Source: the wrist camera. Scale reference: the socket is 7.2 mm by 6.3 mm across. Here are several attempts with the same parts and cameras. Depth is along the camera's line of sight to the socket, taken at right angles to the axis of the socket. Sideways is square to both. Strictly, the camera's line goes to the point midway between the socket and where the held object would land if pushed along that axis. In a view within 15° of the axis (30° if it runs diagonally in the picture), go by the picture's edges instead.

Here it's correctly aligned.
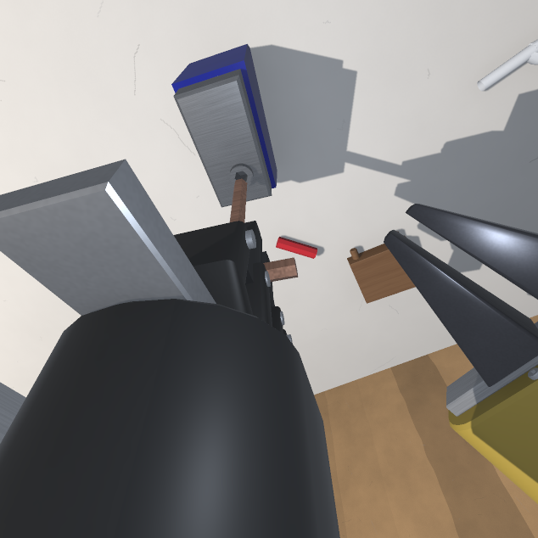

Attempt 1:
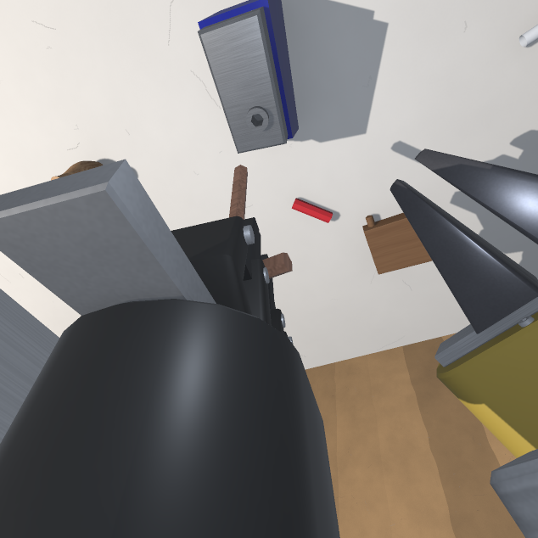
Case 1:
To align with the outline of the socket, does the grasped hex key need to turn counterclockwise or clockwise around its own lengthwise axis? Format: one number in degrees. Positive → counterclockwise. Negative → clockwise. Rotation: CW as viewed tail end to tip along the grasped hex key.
-17
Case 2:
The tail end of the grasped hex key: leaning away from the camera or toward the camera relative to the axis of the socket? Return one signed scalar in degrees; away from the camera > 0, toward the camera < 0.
+4

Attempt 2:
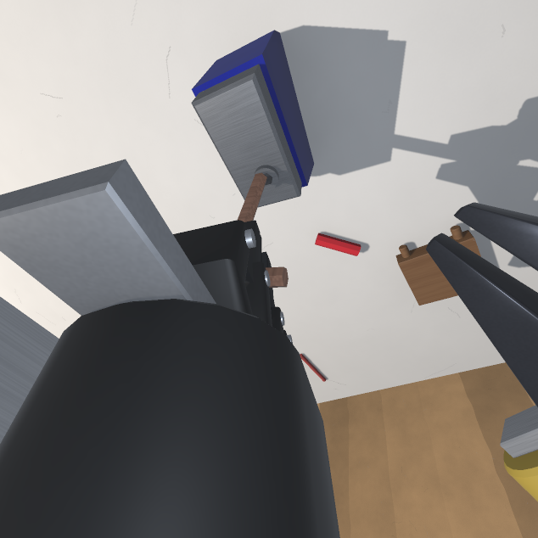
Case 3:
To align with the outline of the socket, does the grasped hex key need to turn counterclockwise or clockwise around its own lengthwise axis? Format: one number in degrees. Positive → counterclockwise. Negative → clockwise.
+5
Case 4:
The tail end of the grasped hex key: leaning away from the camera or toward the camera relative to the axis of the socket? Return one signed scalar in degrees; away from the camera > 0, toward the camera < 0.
+1

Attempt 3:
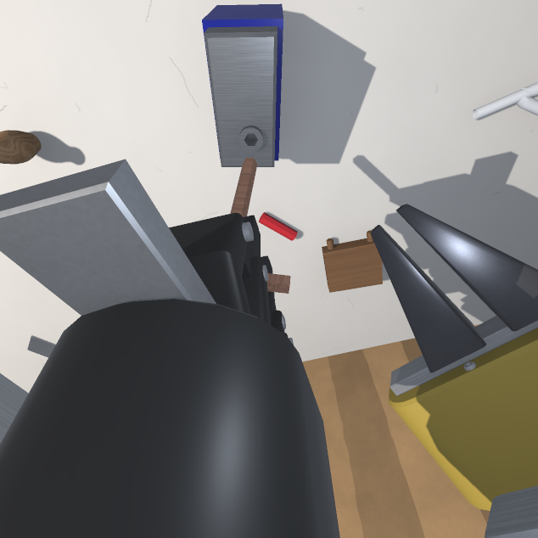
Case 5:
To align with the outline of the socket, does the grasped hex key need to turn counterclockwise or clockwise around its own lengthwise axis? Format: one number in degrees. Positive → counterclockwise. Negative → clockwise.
+2
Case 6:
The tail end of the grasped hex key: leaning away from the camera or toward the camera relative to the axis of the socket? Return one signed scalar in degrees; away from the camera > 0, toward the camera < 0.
+8

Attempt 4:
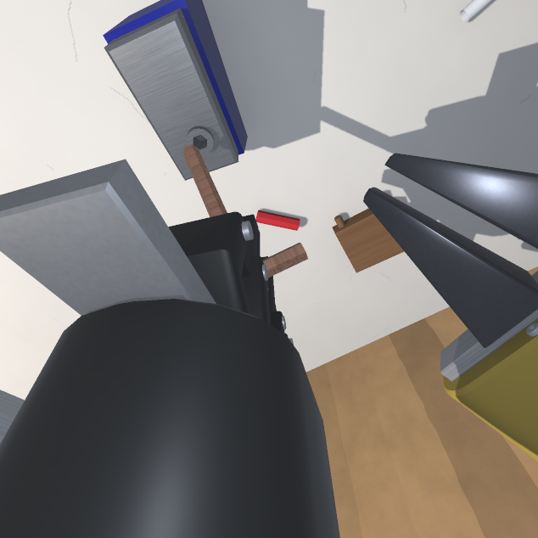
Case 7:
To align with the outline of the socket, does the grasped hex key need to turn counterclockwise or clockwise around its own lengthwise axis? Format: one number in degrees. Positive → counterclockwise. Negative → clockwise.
+3
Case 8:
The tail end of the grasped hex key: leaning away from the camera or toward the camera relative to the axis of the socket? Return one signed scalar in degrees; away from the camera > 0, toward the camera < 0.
+11

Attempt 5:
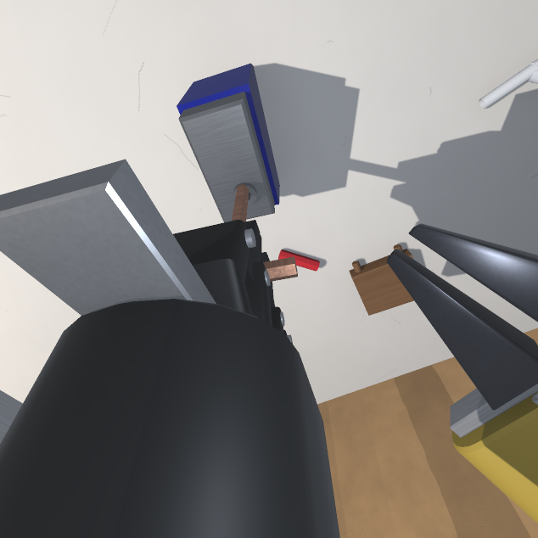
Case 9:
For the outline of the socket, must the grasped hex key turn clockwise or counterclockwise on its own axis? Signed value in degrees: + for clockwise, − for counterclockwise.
0
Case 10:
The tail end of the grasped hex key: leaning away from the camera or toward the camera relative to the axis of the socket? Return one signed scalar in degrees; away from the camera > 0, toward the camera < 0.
-2

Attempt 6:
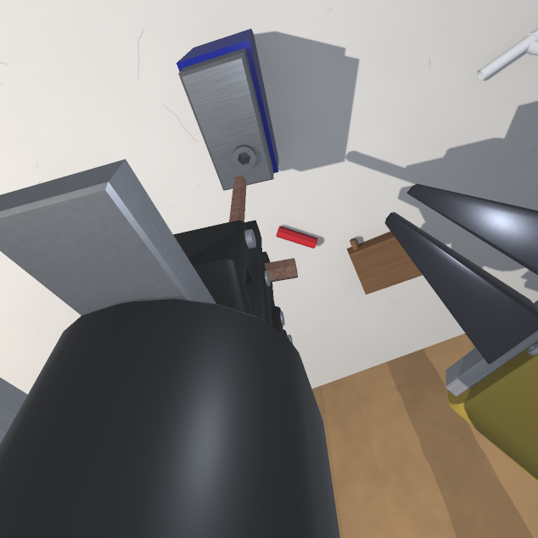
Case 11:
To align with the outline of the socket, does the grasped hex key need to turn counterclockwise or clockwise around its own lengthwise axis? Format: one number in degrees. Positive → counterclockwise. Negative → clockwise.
-1
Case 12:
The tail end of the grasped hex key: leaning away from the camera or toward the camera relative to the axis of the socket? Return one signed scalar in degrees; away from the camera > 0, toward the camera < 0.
+2
